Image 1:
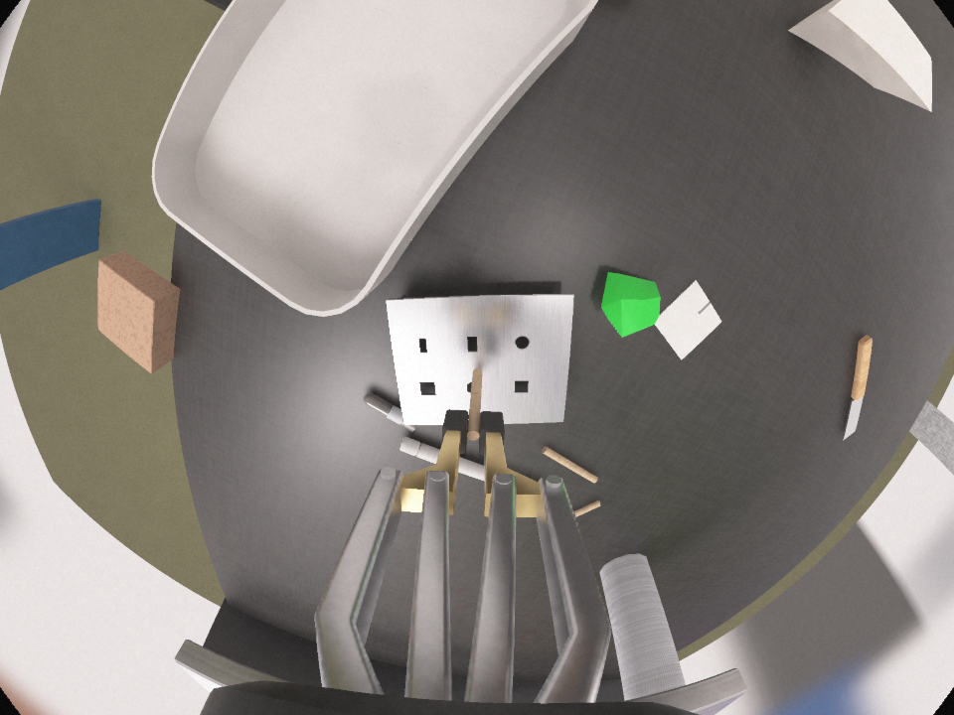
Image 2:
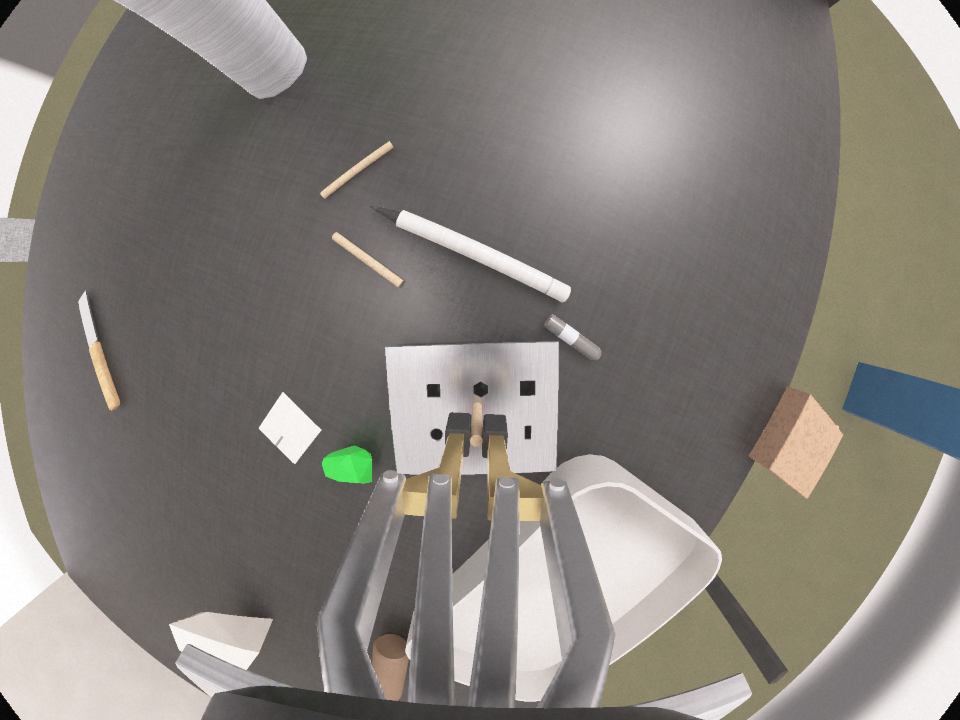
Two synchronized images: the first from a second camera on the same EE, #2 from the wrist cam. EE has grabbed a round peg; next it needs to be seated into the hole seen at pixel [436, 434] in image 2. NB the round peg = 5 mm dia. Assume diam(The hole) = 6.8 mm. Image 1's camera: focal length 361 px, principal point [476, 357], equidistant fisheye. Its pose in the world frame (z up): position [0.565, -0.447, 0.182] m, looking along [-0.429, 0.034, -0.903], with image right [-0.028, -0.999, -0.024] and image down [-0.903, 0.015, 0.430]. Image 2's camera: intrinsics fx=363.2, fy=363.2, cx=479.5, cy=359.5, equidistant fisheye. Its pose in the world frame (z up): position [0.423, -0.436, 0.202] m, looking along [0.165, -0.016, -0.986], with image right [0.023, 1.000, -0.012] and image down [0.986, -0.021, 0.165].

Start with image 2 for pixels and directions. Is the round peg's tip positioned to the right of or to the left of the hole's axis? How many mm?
18.0 mm right
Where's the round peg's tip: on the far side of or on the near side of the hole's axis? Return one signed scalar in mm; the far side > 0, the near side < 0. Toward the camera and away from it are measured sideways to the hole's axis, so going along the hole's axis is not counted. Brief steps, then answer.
Image 2: leading end at [477, 407], hole at [436, 434]
Image 1: leading end at [477, 372], hole at [522, 343]
Let g be the gap along the axis, d the offset away from image 2's camera, and s the offset to the right in image 2
s ≈ 18.0 mm
In image 2 it looks -21.0 mm out along the axis: 0.38 g + 0.92 d - 0.11 s = -21.0
In image 1 it looks 9.4 mm out along the axis: 0.4 g - 0.81 d - 0.42 s = 9.4
Solving: g = 0.3 mm, d = -20.8 mm
So: -20.8
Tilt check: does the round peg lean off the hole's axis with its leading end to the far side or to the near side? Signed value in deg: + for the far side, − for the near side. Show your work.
If it were straight, the round peg would be seen about 17° from end-on
It's seen about 15° from end-on
Its rear end leans 17 - 15 = 2° to the near side, so its leading end points to the far side
So: 2
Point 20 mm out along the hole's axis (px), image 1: [526, 361]
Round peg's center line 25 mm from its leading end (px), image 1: [475, 399]
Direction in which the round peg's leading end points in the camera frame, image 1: [0.04, -0.46, 0.89]
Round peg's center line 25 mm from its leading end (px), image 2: [476, 421]
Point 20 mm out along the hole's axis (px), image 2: [431, 449]
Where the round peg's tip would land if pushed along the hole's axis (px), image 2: [477, 406]
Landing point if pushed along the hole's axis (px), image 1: [477, 372]
